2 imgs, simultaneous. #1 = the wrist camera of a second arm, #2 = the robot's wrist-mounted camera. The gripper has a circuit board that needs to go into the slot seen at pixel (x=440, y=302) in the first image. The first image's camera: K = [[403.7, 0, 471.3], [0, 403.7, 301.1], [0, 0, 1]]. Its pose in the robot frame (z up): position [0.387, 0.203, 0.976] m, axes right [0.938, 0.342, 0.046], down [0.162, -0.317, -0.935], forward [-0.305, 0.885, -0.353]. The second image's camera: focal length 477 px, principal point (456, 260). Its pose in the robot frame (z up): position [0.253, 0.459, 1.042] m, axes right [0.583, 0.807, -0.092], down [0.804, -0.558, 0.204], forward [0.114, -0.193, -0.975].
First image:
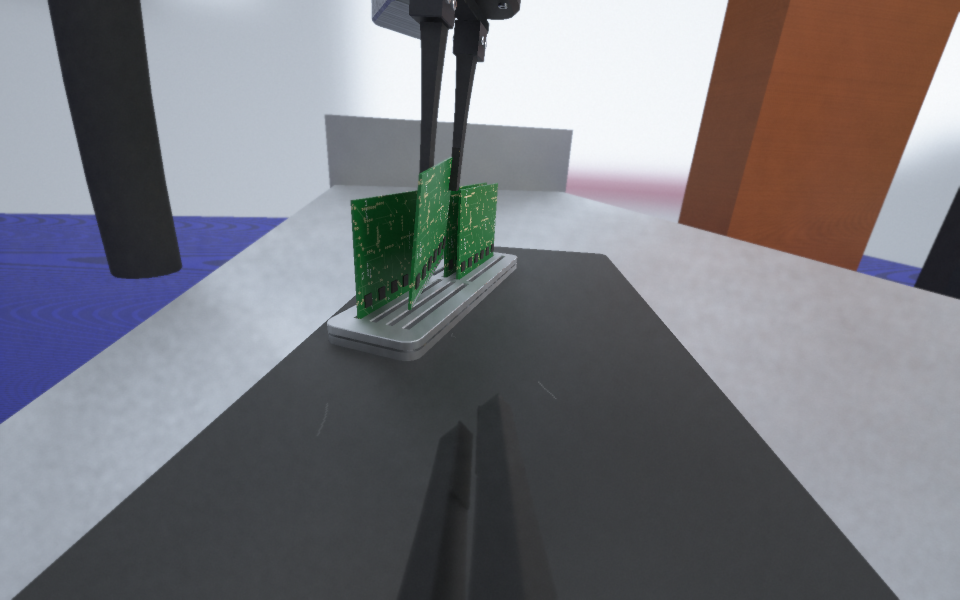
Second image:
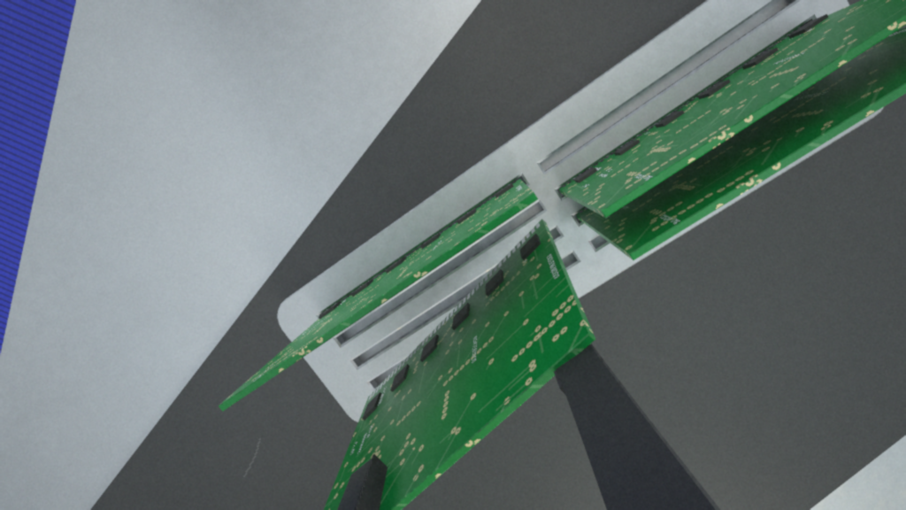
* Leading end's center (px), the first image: (427, 280)
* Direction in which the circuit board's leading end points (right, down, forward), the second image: [0.07, -0.34, 0.94]
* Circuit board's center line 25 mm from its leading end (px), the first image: (431, 241)

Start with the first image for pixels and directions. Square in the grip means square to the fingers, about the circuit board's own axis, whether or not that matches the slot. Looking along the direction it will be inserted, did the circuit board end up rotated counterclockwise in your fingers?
Yes

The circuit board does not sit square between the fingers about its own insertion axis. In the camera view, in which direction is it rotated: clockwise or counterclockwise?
Counterclockwise
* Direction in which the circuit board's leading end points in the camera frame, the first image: [-0.14, 0.89, 0.44]

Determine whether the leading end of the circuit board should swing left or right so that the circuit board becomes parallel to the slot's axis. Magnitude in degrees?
5° right

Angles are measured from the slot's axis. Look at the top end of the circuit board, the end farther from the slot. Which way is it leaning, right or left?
Right
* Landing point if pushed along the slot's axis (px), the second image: (454, 303)

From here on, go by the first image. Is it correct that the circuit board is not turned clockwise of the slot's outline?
Yes

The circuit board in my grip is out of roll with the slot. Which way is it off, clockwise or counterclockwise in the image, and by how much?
Counterclockwise, by 14°.
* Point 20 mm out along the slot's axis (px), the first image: (441, 271)

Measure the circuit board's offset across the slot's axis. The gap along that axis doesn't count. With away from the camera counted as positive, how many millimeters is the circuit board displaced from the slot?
4.0 mm

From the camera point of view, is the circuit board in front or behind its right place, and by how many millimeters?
Behind, 4.0 mm
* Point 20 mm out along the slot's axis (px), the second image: (463, 346)
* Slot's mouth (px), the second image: (468, 324)
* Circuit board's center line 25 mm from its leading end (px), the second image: (442, 358)
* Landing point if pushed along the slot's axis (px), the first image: (427, 300)

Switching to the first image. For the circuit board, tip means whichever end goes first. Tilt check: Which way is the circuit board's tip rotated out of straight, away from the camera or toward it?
The tip is rotated 6° away from the camera.

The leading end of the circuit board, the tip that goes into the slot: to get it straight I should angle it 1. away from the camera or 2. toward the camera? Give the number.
2
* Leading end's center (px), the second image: (450, 316)

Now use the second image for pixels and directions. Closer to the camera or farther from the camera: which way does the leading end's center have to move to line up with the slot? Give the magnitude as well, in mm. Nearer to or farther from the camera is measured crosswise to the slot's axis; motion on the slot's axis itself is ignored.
6.0 mm farther
